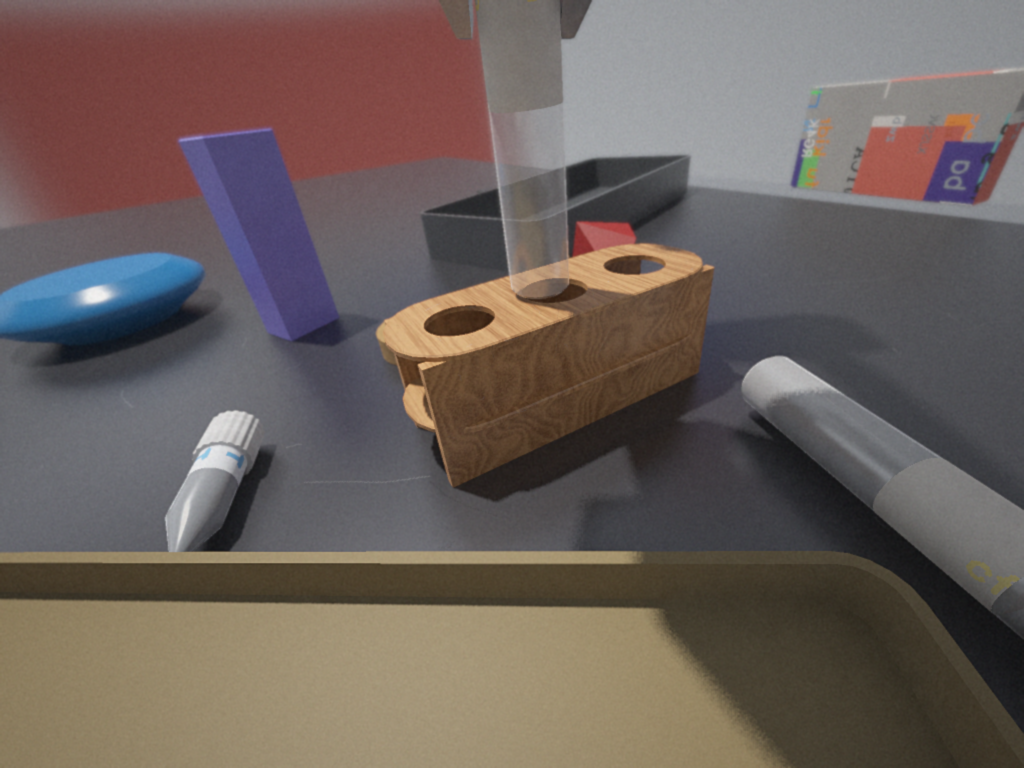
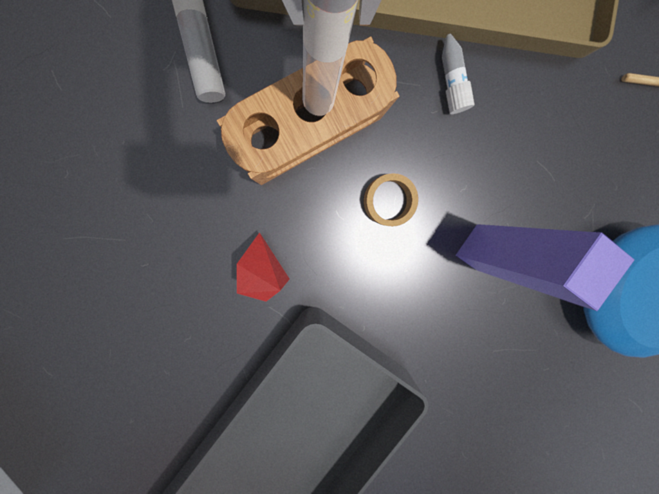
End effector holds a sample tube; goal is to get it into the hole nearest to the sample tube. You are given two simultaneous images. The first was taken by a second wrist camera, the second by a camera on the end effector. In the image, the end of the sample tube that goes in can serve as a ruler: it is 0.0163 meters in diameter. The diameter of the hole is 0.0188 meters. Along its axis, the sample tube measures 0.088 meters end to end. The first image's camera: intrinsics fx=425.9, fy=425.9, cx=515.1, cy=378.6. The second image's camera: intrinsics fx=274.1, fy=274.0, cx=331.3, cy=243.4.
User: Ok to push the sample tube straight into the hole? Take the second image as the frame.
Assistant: Not yet. Tilt the sample tube's rear end 6° closer to the camera, pivoting on its leading end. Shift the sample tube 4 mm left and 2 mm closer to the camera. Then guide it straight in.
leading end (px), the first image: (540, 286)
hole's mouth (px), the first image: (554, 289)
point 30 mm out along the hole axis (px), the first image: (547, 174)
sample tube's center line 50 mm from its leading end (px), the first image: (522, 67)
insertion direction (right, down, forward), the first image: [0.10, 0.83, 0.54]
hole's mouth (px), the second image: (310, 104)
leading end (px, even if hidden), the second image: (318, 100)
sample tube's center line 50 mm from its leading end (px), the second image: (327, 25)
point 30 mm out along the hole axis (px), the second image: (312, 76)
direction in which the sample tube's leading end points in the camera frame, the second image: [-0.11, -0.01, 0.99]
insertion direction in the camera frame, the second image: [-0.10, -0.12, 0.99]
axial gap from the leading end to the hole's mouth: 2 mm
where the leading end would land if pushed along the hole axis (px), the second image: (318, 102)
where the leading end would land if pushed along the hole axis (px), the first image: (540, 292)

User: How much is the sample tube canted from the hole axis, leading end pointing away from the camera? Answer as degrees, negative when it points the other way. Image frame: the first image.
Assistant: 6

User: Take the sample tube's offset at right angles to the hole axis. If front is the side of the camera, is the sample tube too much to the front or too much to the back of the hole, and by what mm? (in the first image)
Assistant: Too much to the front, 1 mm.

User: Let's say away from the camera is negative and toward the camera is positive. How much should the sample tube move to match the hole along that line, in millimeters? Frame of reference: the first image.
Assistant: -1 mm
